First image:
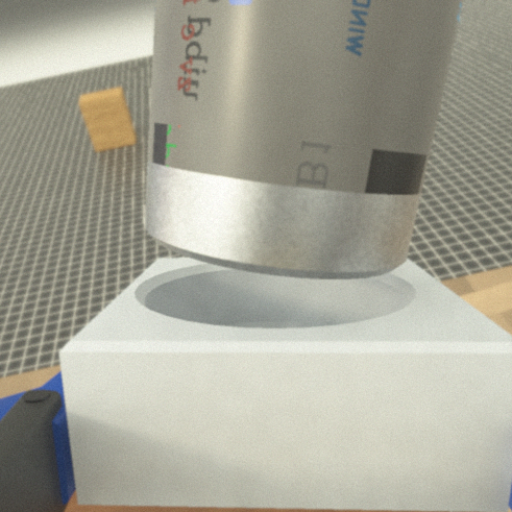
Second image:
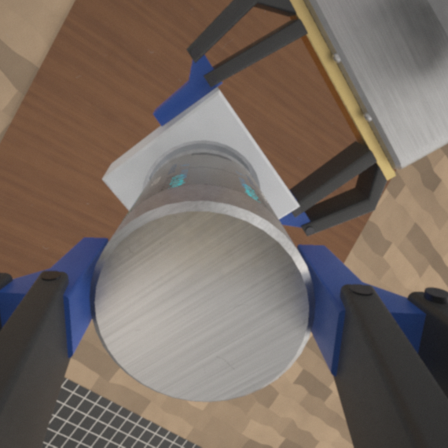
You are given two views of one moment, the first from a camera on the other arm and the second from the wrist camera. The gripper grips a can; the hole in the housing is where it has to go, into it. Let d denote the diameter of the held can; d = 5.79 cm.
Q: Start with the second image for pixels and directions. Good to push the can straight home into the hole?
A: No. Tilt the can's back end 7.5° farther from the camera, pivoting on its leading end. Then push it straight in.
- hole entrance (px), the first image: (273, 285)
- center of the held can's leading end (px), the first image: (273, 244)
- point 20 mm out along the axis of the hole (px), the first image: (273, 196)
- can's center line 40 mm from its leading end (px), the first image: (299, 50)
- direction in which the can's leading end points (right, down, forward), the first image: [-0.11, 0.94, 0.33]
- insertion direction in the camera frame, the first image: [0.02, 0.96, 0.29]
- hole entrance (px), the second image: (200, 198)
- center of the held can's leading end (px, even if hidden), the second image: (201, 205)
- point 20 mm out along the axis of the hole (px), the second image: (202, 213)
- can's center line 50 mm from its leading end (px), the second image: (200, 238)
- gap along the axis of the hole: 9.4 mm
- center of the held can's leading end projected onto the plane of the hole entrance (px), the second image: (200, 198)
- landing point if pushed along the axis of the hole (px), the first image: (273, 285)
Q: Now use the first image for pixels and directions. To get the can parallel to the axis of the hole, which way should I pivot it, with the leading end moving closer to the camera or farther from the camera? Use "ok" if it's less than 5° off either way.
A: ok
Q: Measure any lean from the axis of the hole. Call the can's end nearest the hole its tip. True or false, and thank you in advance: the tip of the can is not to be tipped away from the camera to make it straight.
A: True
